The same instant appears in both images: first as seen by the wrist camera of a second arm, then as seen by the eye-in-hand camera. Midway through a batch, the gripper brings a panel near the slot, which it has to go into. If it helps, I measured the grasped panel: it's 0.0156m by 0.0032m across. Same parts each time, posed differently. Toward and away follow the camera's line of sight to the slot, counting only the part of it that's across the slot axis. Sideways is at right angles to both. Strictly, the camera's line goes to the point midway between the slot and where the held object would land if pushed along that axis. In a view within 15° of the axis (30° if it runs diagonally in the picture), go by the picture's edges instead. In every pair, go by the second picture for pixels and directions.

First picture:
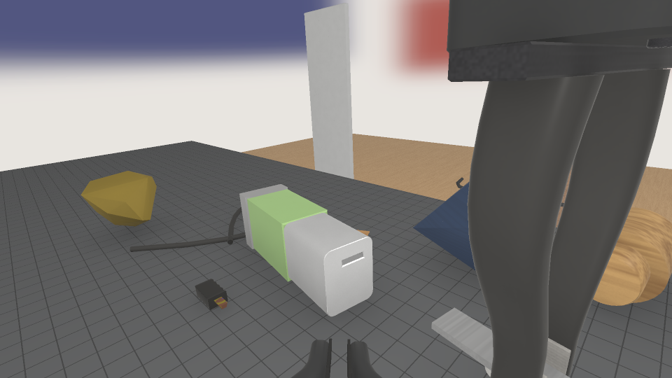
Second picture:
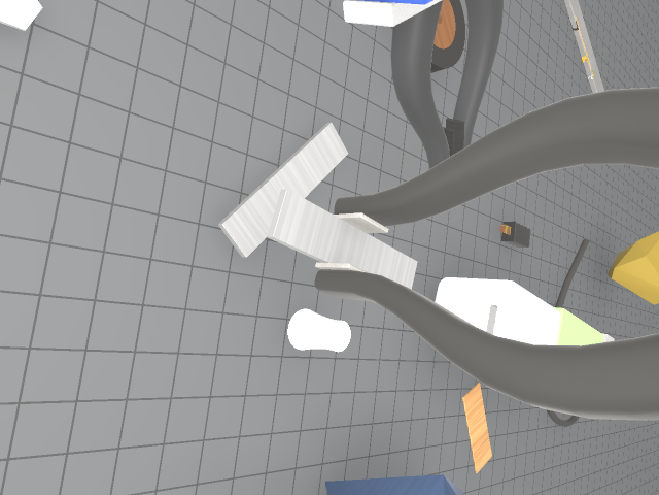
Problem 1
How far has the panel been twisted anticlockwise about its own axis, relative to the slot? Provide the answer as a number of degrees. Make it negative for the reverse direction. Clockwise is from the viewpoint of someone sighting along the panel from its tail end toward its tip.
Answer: 0.0

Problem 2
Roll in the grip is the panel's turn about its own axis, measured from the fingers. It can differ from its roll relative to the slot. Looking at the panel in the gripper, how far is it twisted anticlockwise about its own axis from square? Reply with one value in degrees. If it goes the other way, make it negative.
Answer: 0.0

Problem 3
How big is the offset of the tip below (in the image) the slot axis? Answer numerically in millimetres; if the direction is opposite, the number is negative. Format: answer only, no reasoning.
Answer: 0.0
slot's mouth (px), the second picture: (490, 321)
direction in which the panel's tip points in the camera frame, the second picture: [0.69, 0.34, 0.64]

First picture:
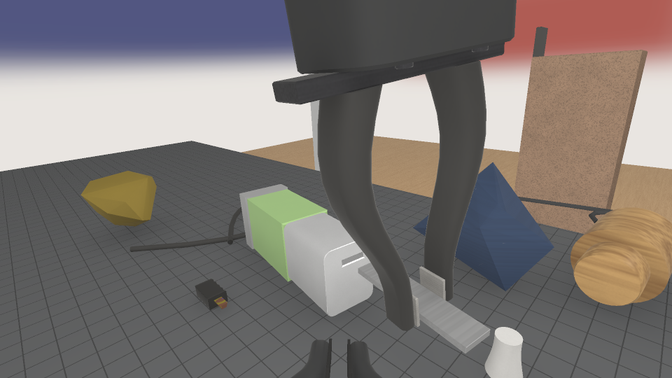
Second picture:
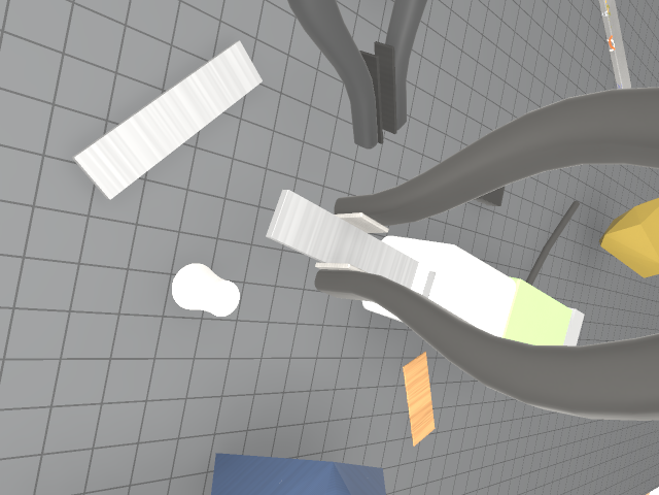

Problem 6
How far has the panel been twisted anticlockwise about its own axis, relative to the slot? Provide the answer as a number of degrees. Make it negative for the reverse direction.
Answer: 1.6

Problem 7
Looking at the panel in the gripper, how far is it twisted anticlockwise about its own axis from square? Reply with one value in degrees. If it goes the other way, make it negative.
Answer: -5.9
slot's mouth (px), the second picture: (426, 289)
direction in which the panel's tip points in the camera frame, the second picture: [0.69, 0.34, 0.64]

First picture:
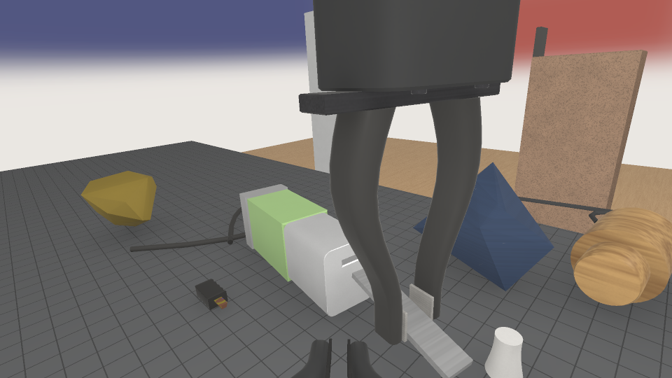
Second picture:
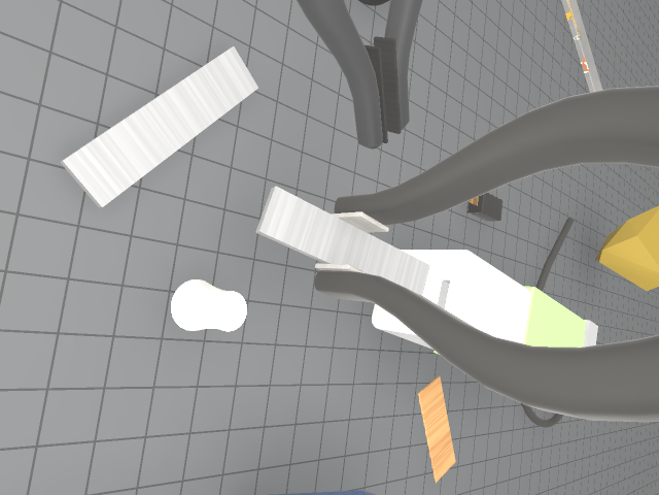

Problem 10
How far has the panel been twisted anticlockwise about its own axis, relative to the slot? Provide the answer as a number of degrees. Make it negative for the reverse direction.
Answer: -0.6

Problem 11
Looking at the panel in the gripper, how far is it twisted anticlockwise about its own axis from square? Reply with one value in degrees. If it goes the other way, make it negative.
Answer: -0.3

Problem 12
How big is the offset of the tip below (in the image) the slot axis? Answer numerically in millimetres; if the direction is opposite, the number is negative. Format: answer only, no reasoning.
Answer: -1.7
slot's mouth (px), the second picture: (441, 299)
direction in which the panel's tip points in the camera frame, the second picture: [0.80, 0.38, 0.47]

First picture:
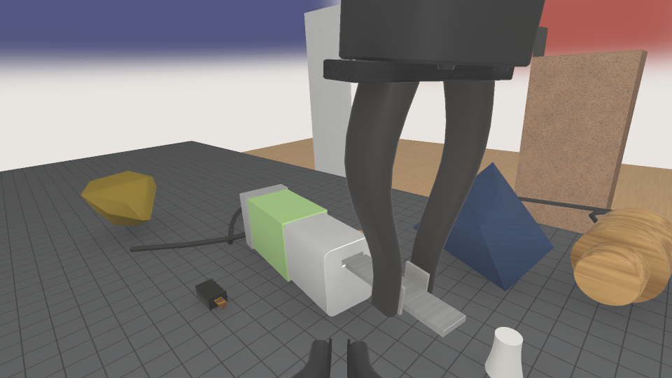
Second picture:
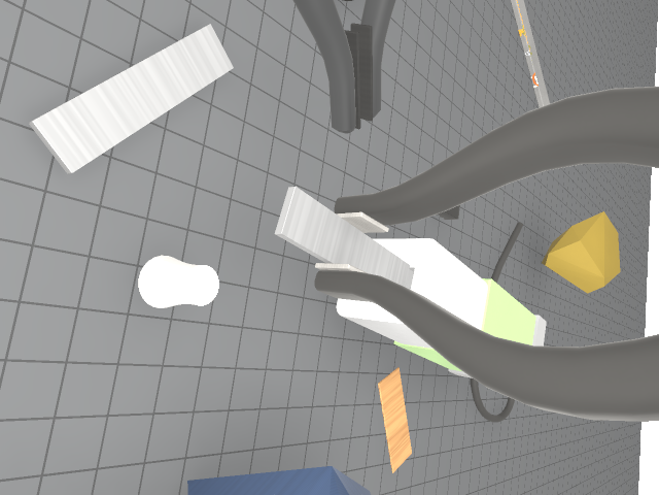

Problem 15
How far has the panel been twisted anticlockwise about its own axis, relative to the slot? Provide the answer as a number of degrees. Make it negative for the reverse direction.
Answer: 0.0

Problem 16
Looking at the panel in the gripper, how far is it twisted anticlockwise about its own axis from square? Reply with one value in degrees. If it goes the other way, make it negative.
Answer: 1.8

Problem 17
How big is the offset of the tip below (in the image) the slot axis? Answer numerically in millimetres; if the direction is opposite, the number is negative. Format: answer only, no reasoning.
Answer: -0.1
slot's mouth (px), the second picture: (405, 285)
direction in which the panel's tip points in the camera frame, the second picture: [0.62, 0.37, 0.70]

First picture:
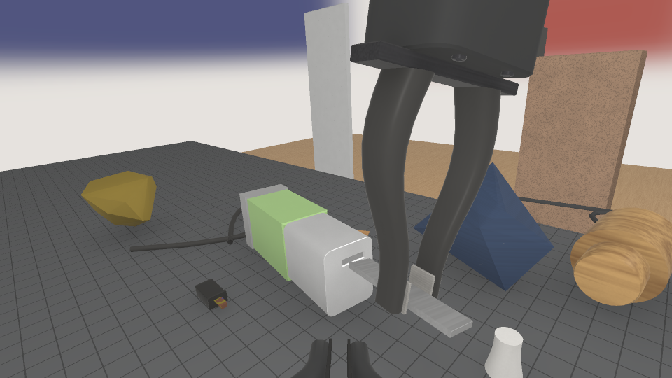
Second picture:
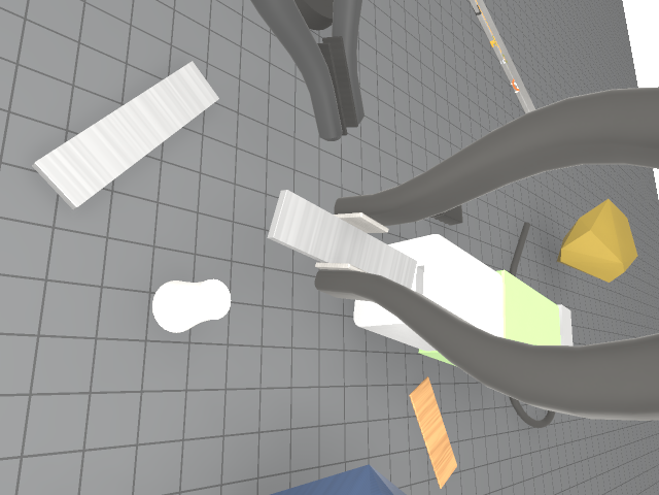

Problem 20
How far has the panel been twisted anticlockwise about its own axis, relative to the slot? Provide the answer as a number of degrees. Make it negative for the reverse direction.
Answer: -11.0

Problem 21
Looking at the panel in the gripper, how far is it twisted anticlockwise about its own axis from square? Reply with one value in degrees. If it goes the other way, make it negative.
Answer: 0.0

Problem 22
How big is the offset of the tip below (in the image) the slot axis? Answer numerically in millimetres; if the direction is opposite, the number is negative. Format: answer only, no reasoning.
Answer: 0.0
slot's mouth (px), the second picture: (418, 284)
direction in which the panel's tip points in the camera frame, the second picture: [0.69, 0.33, 0.64]

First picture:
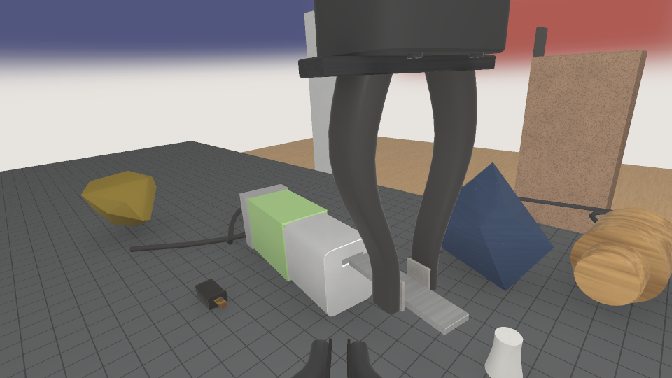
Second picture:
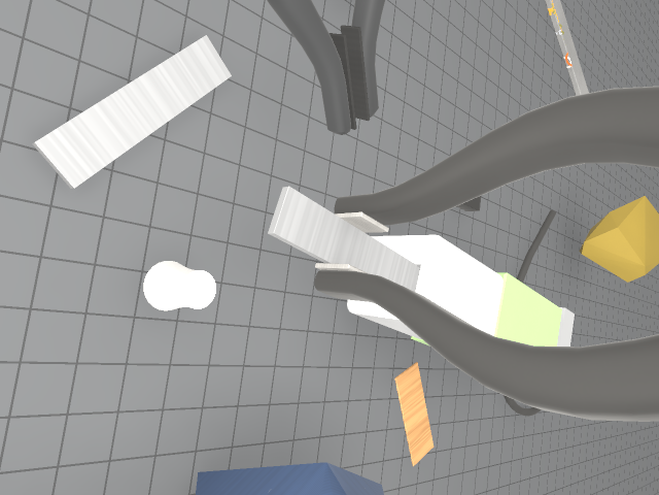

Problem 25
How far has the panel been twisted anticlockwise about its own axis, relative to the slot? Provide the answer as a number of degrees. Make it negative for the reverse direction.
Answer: 0.0

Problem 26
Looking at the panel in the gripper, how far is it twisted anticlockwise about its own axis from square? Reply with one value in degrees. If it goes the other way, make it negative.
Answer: 0.0

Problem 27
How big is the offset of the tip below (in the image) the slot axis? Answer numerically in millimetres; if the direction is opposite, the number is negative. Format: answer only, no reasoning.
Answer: 0.8
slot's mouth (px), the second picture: (412, 283)
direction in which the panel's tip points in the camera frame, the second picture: [0.68, 0.37, 0.63]
